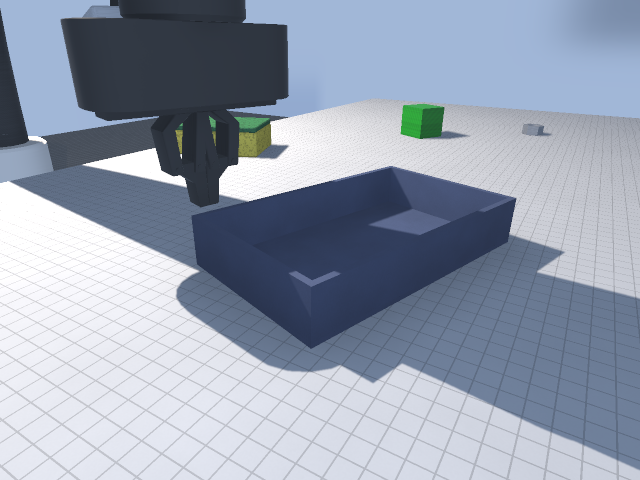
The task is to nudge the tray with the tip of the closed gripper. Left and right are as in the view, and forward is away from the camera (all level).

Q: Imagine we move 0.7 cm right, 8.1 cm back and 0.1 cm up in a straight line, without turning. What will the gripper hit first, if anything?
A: The tray
